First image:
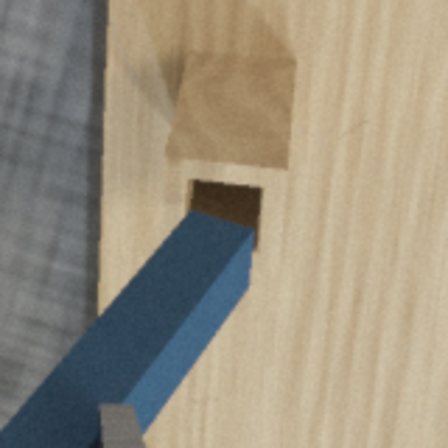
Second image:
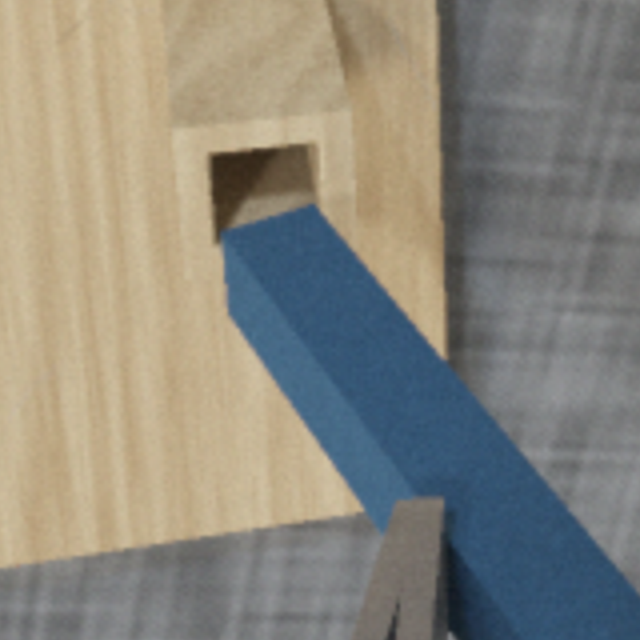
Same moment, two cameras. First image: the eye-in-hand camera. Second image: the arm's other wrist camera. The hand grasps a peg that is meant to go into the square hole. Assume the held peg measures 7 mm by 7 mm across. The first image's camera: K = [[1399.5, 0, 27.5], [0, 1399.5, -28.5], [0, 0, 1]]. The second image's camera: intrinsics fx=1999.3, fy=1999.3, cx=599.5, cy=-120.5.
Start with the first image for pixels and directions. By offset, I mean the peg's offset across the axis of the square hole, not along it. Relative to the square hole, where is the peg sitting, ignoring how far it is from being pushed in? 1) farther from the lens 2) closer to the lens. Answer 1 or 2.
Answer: 2
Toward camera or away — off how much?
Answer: 0.7 mm toward the camera.
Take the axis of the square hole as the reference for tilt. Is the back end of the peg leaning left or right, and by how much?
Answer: Left, 17.6°
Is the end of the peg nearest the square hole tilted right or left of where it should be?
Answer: right
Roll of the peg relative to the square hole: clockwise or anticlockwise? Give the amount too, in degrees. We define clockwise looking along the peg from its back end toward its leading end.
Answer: 0.0°
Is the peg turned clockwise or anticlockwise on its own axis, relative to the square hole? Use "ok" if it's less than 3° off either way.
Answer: ok
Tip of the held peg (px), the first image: (219, 248)
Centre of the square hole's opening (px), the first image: (221, 215)
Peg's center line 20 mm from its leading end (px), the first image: (135, 356)
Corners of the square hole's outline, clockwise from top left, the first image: (186, 179), (261, 188), (256, 252), (182, 242)
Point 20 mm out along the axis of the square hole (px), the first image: (203, 330)
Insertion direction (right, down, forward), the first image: [0.21, -0.38, 0.90]
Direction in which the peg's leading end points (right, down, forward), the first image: [0.49, -0.33, 0.80]
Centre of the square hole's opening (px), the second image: (267, 195)
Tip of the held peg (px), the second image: (270, 258)
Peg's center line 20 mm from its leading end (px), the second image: (392, 418)
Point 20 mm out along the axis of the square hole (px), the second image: (293, 360)
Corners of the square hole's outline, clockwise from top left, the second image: (209, 155), (319, 143), (324, 234), (216, 247)
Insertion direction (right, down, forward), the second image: [-0.23, -0.39, 0.89]
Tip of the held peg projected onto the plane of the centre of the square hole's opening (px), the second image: (262, 204)
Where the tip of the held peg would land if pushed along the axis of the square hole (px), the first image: (225, 210)
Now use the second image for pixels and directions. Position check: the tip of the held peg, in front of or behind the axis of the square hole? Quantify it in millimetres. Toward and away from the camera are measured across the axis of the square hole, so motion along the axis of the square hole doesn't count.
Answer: 0.7 mm behind
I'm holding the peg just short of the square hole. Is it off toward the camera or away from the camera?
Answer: It's off away from the camera.
